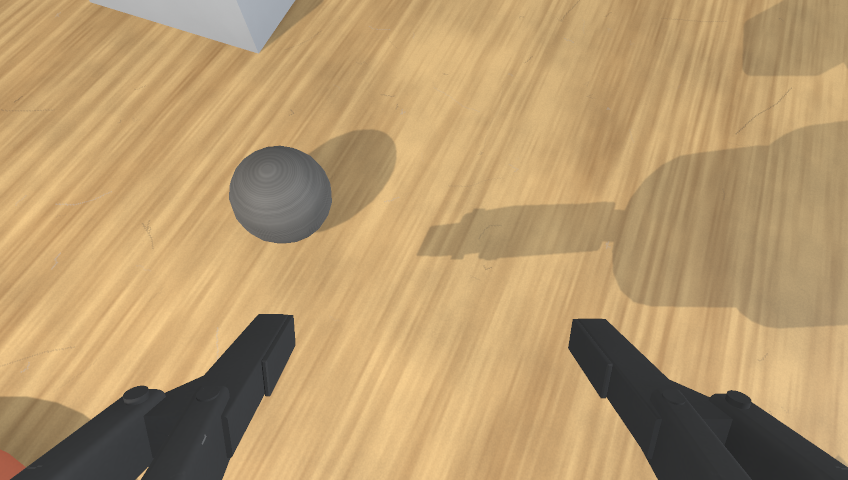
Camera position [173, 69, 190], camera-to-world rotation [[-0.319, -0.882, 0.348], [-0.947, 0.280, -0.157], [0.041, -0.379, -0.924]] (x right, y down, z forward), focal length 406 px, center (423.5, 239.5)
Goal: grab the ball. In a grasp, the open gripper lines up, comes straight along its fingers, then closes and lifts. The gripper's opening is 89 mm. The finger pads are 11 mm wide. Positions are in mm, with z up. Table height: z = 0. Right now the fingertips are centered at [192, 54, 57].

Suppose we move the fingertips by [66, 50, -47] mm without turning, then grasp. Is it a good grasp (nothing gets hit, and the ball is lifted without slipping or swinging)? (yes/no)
no

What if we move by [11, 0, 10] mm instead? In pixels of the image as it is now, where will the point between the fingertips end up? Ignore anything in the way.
[424, 292]

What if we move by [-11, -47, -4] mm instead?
[572, 321]

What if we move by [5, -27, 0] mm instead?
[505, 291]
